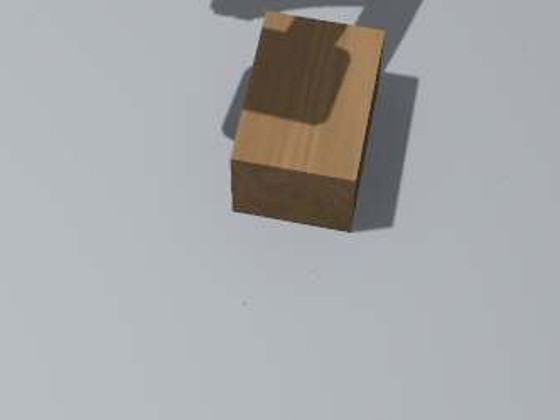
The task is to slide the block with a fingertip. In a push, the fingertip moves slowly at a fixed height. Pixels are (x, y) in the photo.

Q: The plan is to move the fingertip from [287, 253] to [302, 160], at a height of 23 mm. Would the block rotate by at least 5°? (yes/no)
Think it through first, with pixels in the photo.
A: In the photo, it goes mostly up.
The center of mass is at [308, 121].
The push's line passes through the center of mass.
Pushing up, through the center of mass, slides it with almost no turn.
Answer: no
